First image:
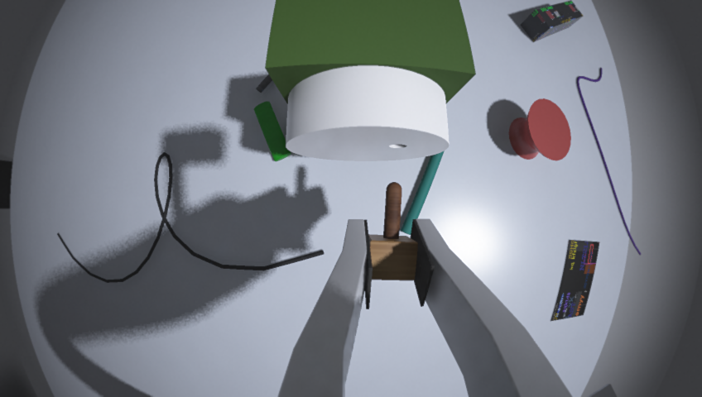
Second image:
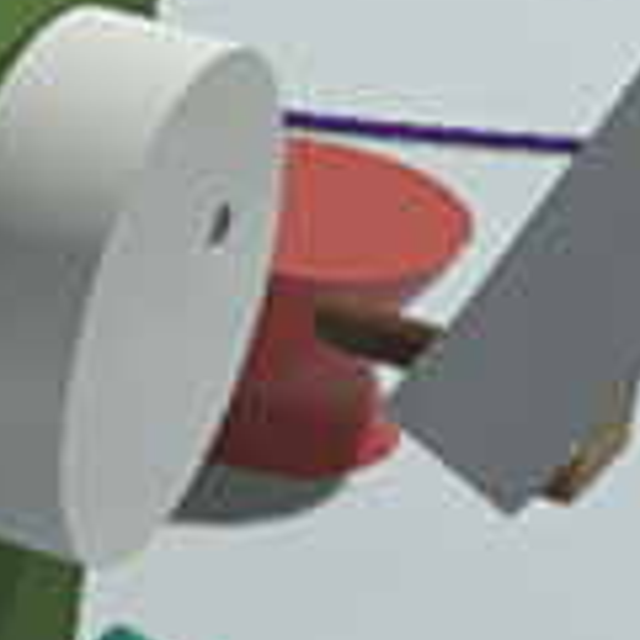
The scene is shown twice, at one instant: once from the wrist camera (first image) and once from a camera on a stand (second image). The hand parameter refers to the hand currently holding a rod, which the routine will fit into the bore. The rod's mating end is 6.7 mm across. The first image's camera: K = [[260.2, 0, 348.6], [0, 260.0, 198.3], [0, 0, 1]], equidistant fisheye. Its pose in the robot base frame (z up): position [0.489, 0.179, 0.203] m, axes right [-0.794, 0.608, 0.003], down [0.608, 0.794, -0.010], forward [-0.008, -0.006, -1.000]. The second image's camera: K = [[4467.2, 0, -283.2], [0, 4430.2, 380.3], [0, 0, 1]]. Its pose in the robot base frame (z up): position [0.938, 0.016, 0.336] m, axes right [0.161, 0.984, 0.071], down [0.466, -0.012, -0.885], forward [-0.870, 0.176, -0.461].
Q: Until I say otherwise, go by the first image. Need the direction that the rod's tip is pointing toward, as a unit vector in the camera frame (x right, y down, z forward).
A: [0.06, -1.00, 0.00]
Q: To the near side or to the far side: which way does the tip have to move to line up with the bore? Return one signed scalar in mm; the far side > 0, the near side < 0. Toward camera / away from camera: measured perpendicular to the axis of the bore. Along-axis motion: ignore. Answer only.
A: -7.2
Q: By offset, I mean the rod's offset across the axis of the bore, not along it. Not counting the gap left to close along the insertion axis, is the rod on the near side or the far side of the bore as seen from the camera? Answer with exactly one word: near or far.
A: far
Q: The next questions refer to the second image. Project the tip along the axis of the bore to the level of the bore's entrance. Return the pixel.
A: [211, 284]
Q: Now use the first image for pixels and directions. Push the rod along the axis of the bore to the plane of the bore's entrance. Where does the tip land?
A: [393, 149]
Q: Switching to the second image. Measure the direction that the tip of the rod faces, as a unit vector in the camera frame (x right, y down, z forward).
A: [-0.85, -0.30, 0.43]
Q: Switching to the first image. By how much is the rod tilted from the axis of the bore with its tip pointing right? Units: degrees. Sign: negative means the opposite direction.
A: 3
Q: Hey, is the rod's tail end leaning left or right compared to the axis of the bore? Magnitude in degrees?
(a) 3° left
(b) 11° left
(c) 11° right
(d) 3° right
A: a
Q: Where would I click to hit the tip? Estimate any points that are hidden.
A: [394, 182]
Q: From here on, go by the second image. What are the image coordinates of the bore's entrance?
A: [220, 230]
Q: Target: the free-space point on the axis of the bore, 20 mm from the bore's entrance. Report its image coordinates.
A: [372, 273]
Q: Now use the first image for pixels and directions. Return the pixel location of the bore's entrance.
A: [398, 146]
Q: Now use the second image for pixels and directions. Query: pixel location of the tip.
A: [314, 314]
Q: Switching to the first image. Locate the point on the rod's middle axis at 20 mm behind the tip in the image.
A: [391, 230]
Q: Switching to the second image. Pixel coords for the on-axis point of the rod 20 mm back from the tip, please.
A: [464, 362]
